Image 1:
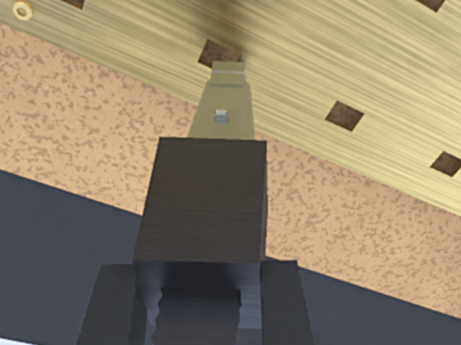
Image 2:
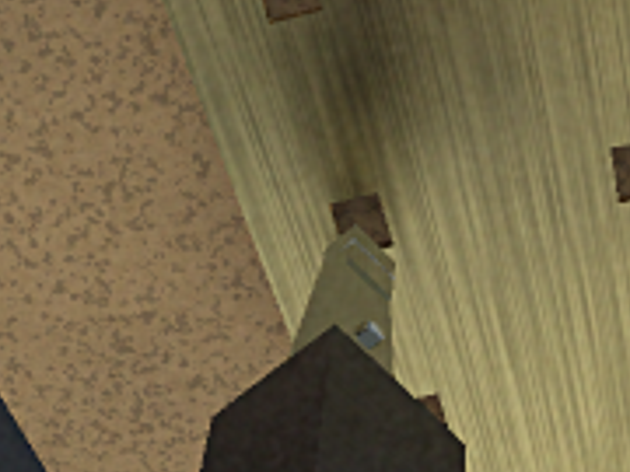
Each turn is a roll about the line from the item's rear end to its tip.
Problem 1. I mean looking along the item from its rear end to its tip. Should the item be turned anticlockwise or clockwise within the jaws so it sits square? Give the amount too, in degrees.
anticlockwise, 1°
